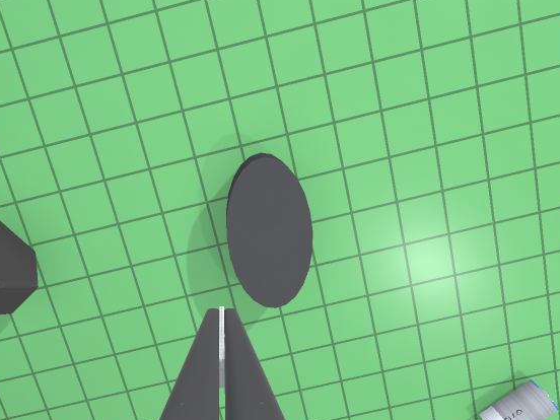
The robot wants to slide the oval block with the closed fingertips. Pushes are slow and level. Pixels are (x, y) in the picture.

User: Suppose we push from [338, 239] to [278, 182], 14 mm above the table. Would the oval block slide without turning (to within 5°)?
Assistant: No
